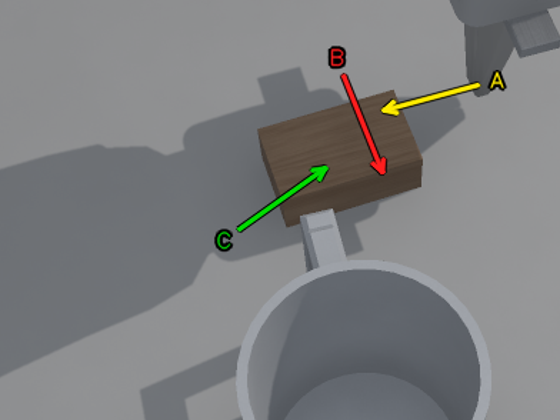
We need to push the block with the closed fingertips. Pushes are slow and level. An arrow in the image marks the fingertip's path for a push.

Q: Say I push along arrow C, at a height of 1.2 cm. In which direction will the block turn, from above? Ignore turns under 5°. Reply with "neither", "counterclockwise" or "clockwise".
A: neither
